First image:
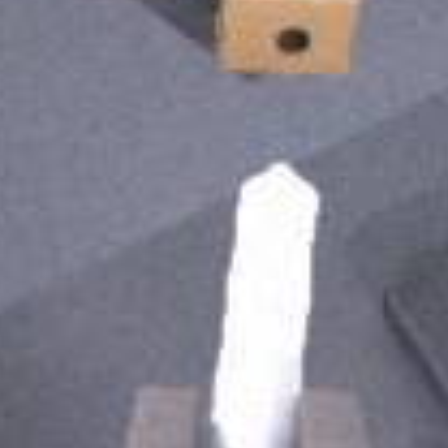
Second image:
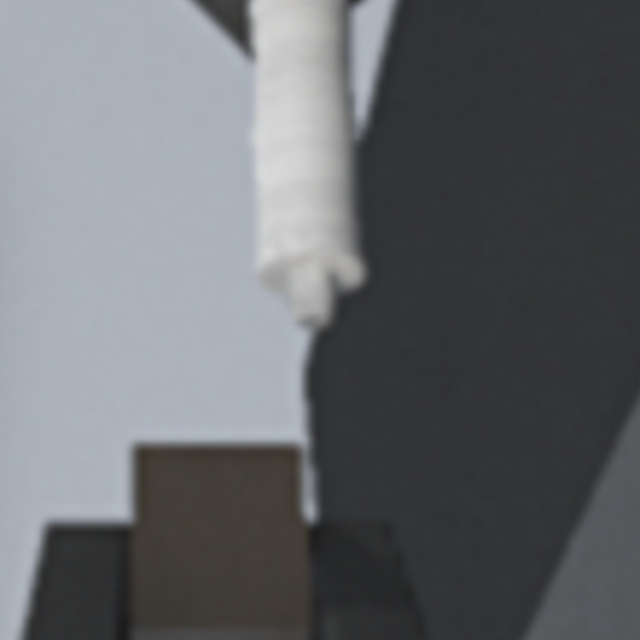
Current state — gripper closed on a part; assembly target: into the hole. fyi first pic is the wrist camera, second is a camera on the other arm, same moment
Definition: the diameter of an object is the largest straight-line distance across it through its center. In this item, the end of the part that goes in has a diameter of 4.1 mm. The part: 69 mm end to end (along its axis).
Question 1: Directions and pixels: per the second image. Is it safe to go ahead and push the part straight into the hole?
No. Swing the part's back end 5 degrees further from the camera, pivoting on its tip. Move the part 8 mm to the left. Then push it straight in.
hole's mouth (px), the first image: x=293, y=41
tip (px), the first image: x=281, y=172
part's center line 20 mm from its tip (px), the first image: x=268, y=298
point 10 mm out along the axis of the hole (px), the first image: x=294, y=96
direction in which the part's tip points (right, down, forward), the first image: [0.10, -0.80, 0.59]
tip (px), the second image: x=312, y=321
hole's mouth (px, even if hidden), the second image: x=222, y=487
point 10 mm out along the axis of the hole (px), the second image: x=220, y=383
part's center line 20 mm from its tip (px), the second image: x=305, y=127
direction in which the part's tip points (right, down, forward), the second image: [0.00, 0.93, -0.36]
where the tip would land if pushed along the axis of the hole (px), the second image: x=319, y=482
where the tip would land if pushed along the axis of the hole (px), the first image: x=280, y=85

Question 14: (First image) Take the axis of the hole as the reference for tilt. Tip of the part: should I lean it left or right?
Left.

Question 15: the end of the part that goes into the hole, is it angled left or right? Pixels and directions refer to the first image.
right
